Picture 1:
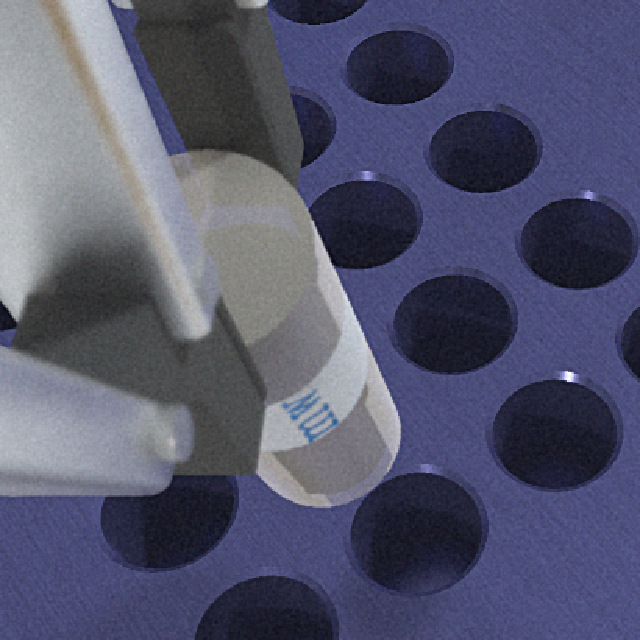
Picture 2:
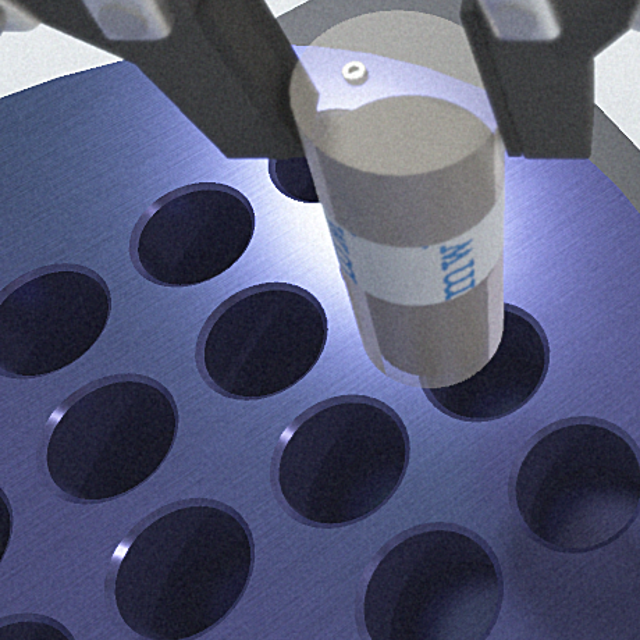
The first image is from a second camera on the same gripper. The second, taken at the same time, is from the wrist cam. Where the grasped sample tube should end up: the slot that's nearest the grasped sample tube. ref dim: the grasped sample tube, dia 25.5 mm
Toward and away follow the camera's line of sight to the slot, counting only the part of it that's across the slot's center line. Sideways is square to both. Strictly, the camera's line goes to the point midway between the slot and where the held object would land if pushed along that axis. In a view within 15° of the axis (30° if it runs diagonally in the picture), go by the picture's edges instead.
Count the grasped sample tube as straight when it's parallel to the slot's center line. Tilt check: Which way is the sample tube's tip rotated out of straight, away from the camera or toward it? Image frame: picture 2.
The tip is rotated 6.3° away from the camera.

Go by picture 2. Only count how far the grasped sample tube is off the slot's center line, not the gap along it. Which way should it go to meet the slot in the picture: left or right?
Right

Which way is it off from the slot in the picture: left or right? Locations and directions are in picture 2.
Left

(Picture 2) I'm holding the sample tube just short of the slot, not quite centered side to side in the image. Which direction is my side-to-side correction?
Rightward.

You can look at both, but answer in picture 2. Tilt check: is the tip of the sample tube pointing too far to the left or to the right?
left

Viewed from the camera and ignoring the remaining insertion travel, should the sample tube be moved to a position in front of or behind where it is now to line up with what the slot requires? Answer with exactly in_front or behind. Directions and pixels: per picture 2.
behind

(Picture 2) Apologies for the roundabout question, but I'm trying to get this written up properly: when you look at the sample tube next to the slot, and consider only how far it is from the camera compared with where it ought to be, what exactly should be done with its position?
Move it farther from the camera

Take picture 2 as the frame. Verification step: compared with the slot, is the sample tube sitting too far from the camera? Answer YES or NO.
NO
